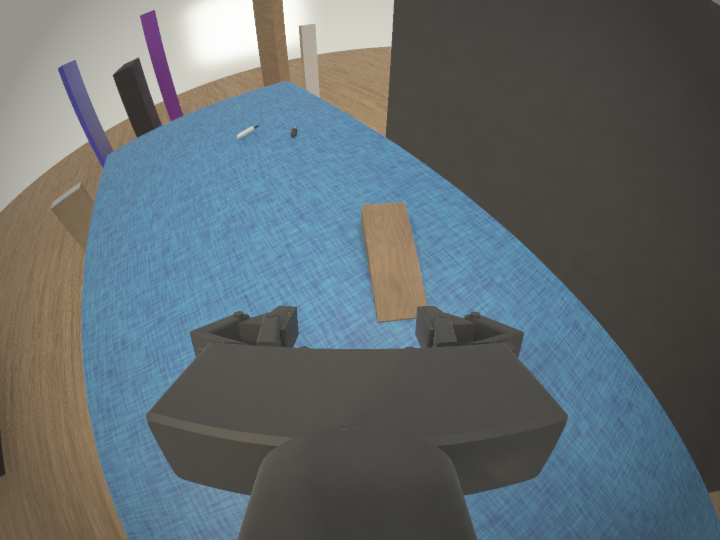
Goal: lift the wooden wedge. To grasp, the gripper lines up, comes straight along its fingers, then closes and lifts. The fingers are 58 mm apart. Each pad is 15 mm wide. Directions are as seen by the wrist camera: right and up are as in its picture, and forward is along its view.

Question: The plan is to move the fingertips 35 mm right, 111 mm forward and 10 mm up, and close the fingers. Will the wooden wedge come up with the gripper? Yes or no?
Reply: No

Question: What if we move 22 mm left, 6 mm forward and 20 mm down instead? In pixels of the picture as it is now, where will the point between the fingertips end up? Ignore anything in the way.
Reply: [315, 356]

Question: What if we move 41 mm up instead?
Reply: [356, 236]

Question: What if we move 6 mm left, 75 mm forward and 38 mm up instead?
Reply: [350, 251]

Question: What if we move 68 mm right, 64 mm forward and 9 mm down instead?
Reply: [450, 316]

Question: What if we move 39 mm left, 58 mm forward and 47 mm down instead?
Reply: [303, 369]

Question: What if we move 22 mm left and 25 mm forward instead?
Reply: [319, 313]

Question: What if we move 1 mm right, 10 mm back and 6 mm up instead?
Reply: [360, 312]

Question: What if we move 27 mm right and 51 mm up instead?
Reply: [412, 216]
